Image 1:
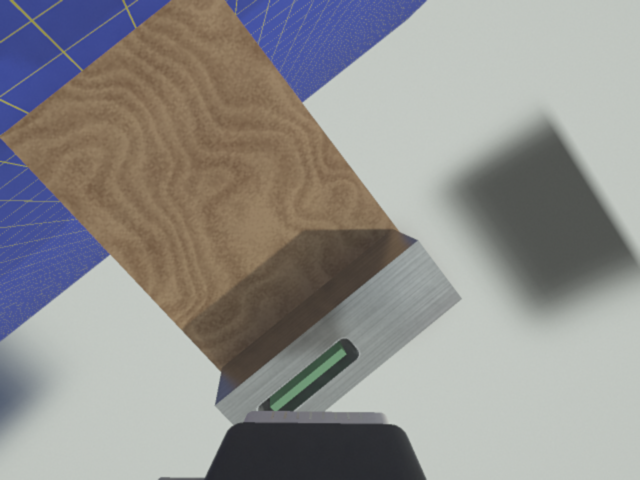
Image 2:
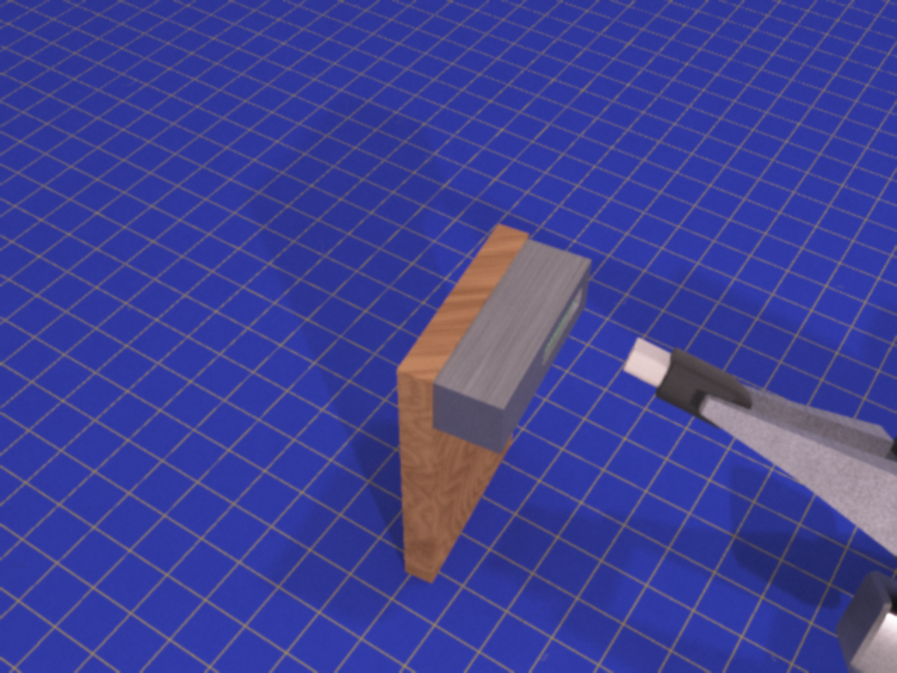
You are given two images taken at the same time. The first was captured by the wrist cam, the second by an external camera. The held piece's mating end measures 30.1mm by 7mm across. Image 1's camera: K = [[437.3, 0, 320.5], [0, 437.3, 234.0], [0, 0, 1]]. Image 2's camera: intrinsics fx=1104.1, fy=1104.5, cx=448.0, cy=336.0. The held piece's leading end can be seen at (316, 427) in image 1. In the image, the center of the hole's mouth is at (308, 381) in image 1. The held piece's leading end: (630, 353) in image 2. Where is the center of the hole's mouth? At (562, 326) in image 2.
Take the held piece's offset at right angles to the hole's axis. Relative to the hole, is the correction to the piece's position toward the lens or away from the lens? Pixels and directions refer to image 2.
Toward the lens
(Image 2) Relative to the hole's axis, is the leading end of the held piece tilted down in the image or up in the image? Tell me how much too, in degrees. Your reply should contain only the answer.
up, 7 degrees
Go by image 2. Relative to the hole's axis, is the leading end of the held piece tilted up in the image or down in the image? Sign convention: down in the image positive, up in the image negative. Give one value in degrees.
-7
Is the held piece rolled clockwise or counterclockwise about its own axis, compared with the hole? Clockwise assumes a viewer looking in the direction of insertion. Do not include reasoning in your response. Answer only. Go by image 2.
clockwise
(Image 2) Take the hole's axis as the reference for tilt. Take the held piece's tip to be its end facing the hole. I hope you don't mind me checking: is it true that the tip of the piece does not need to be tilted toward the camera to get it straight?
Yes
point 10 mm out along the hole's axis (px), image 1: (313, 401)
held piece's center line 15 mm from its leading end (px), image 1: (316, 465)
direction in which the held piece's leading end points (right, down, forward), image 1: [0.00, 0.00, 1.00]
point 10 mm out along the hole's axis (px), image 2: (593, 336)
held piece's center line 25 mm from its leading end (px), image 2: (706, 391)
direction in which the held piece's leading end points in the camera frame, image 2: [-0.88, -0.45, 0.14]
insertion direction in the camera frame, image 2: [-0.90, -0.33, 0.30]
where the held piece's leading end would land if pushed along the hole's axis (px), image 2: (562, 329)
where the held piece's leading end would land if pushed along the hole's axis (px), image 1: (305, 378)
